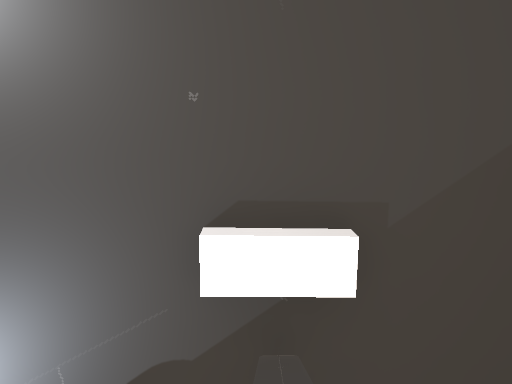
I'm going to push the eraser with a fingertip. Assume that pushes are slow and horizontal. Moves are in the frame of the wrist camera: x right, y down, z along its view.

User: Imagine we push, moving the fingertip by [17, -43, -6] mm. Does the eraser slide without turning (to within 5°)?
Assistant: No
